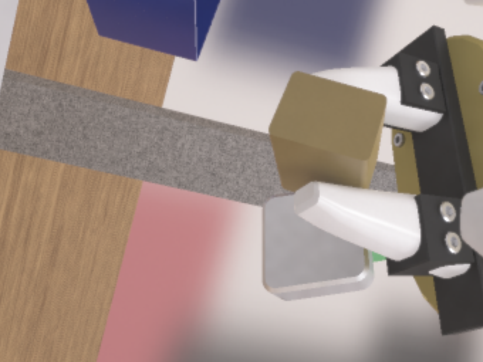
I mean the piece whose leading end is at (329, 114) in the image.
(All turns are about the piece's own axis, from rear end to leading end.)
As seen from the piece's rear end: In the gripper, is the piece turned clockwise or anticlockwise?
anticlockwise
